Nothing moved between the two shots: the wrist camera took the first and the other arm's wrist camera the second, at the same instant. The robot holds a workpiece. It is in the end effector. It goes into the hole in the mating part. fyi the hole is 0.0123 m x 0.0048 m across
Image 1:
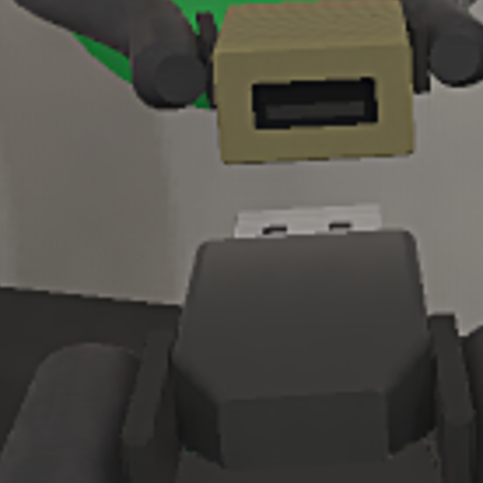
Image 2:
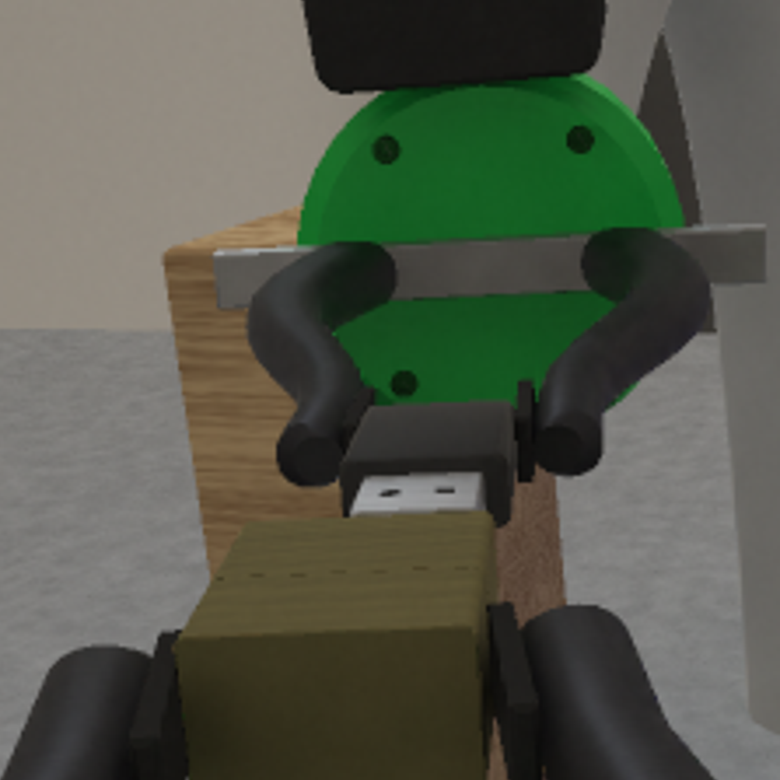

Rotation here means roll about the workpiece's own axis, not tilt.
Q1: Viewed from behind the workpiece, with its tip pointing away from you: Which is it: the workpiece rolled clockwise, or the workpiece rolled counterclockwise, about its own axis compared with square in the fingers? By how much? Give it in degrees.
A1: 0°
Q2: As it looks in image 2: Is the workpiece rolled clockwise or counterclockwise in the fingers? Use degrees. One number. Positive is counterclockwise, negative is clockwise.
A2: 0
